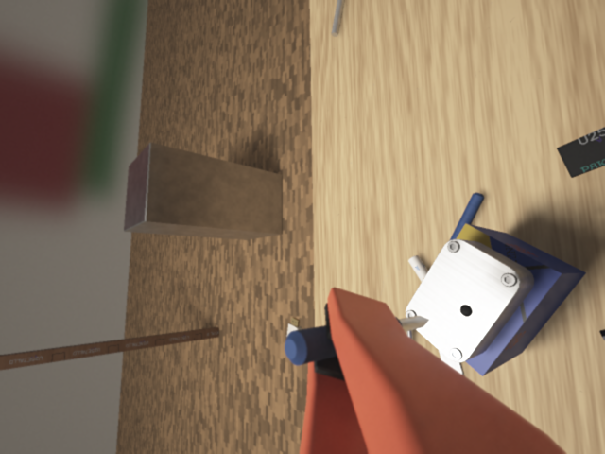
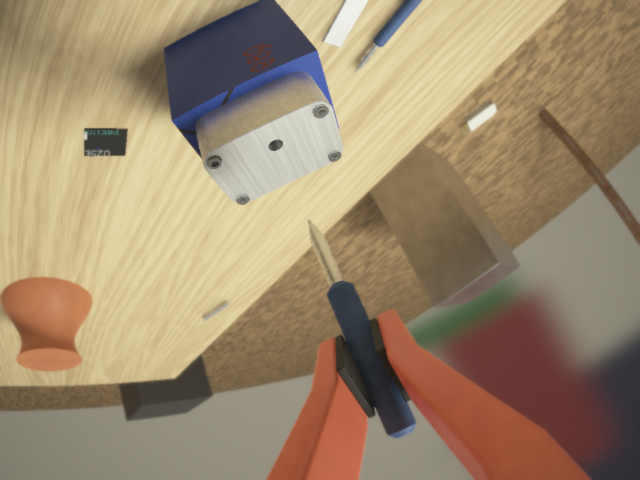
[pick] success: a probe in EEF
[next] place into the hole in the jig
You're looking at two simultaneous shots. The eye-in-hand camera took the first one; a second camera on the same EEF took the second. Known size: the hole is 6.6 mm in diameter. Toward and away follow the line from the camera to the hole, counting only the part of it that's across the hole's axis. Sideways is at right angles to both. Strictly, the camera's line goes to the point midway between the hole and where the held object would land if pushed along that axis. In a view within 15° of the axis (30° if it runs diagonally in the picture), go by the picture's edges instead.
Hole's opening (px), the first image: (466, 310)
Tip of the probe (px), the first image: (428, 319)
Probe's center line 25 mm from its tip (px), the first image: (397, 326)
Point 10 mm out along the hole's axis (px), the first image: (458, 312)
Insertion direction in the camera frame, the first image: [0.75, 0.09, 0.65]
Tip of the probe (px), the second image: (308, 220)
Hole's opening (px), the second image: (275, 145)
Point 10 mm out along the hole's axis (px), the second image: (282, 161)
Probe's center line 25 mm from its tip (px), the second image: (335, 279)
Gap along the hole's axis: 41.6 mm
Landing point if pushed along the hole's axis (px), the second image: (275, 144)
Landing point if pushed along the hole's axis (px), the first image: (467, 311)
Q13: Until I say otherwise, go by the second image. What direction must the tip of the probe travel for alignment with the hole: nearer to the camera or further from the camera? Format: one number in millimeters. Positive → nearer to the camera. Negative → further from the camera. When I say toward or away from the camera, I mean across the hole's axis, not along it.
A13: -0.7
